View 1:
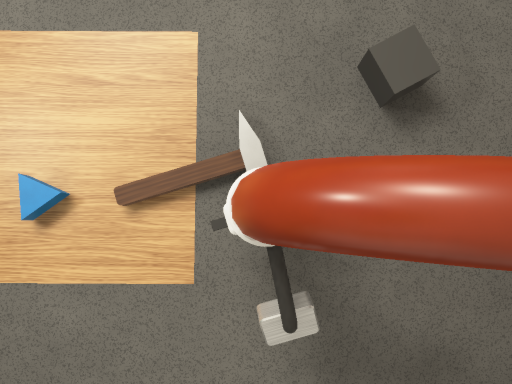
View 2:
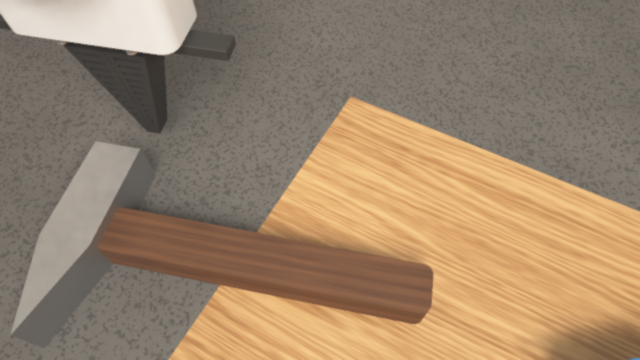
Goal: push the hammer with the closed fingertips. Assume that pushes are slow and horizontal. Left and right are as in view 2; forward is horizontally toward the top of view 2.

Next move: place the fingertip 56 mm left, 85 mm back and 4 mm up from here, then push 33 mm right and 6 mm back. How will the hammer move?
It slides, and turns counterclockwise by about 20° (seen from above).
